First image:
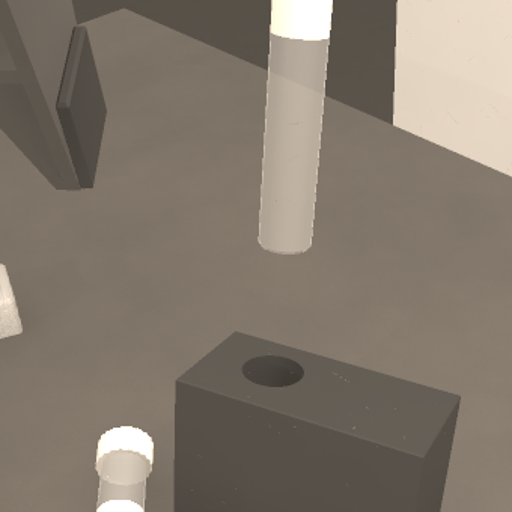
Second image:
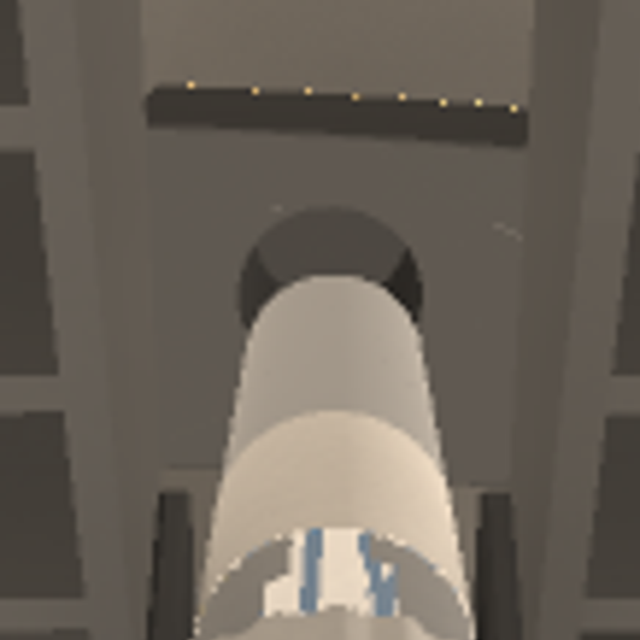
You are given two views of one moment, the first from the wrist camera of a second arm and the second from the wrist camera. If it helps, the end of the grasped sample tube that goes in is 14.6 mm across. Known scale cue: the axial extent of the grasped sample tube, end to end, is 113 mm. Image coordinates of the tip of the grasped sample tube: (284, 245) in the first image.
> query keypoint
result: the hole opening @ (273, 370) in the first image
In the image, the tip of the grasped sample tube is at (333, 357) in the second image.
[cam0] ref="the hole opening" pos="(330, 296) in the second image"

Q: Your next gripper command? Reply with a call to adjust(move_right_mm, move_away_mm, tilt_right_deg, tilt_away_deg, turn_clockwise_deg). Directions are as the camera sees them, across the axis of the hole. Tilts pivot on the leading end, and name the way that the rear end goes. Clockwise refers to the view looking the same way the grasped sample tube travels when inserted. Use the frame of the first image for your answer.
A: adjust(-0.8, -1.0, 0, 0, 0)
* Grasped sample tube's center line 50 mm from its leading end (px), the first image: (298, 59)
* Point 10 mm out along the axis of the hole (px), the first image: (275, 340)
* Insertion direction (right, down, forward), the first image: [-0.09, 0.88, 0.46]
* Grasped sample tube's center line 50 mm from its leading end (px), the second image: (333, 501)
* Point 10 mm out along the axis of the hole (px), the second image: (329, 312)
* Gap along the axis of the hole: 39 mm
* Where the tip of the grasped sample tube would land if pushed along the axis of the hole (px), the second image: (334, 284)
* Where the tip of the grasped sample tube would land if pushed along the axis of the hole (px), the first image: (275, 369)
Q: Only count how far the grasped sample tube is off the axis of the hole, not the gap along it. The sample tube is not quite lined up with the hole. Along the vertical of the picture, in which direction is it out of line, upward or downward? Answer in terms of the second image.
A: Upward
